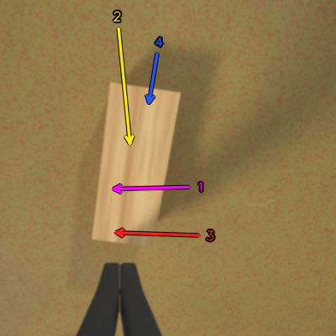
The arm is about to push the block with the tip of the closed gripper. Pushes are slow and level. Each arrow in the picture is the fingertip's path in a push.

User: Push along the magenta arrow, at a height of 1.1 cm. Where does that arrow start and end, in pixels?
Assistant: From (188, 187) to (113, 188)

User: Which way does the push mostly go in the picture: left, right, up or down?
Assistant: left

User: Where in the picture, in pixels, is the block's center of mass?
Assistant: (132, 167)

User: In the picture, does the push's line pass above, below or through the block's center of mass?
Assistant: Below it

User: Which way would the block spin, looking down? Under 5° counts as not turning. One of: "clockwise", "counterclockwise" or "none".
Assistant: clockwise
